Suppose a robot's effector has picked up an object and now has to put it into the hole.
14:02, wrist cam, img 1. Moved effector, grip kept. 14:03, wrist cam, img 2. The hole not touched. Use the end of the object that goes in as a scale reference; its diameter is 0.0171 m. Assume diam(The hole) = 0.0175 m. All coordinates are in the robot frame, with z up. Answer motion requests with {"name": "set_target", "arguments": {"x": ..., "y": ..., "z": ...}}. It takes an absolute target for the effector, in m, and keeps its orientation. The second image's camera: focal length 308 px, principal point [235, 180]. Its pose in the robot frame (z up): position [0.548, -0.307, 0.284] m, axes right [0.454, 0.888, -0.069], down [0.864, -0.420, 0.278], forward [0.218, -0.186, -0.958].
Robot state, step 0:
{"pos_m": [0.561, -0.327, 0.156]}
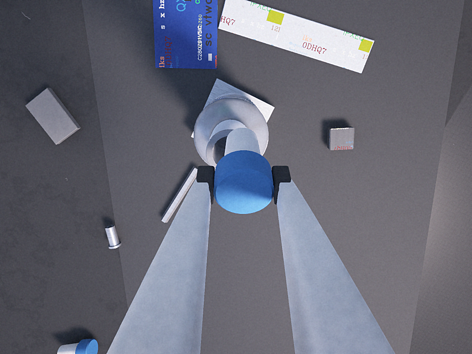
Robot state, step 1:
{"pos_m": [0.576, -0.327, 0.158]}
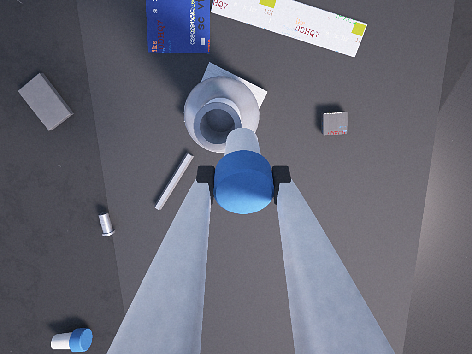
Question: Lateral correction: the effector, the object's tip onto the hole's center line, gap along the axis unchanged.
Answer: {"name": "set_target", "arguments": {"x": 0.565, "y": -0.335, "z": 0.159}}
